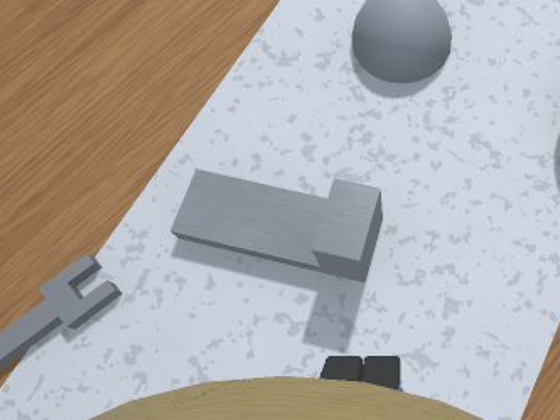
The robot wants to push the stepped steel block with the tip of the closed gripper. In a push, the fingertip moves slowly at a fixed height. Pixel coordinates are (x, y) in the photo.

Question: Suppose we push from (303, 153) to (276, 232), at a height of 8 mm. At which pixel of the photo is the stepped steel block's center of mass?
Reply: (302, 226)

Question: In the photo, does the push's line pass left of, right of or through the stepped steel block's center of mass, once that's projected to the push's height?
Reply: Left of it

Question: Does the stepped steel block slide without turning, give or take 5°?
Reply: No.
